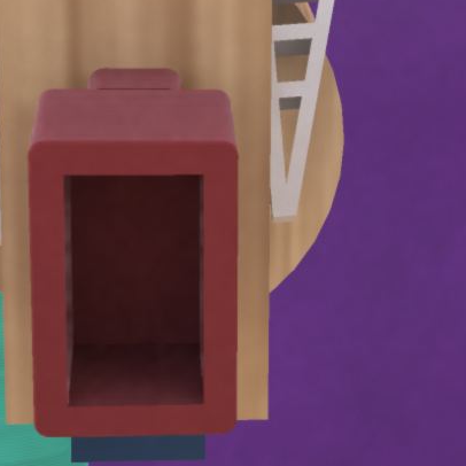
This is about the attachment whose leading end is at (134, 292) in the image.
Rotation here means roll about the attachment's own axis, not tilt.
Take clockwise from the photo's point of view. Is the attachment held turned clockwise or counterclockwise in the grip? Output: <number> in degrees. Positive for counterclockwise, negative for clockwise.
-5
